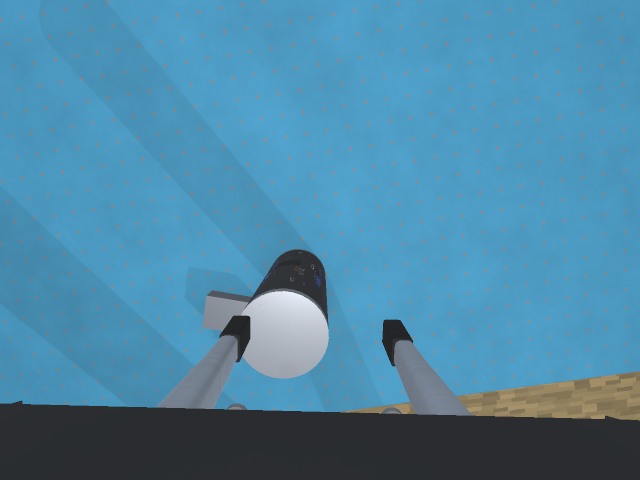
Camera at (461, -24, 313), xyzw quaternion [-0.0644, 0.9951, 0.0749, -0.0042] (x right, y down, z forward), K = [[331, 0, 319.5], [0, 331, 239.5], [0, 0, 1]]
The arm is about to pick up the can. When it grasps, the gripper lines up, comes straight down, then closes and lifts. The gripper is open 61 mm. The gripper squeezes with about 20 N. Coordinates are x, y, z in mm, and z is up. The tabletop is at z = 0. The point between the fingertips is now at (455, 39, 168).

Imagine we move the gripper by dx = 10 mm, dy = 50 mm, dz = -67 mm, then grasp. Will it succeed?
No
